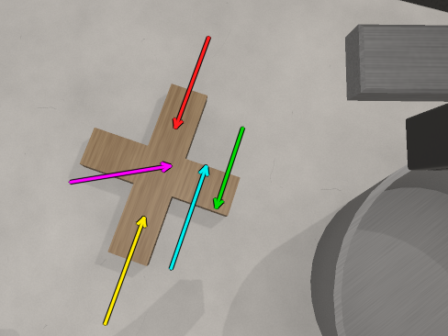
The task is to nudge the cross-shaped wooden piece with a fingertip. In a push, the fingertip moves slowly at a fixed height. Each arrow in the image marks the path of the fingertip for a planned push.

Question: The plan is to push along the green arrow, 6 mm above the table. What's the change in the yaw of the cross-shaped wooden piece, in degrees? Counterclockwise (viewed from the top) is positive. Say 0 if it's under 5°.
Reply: -29
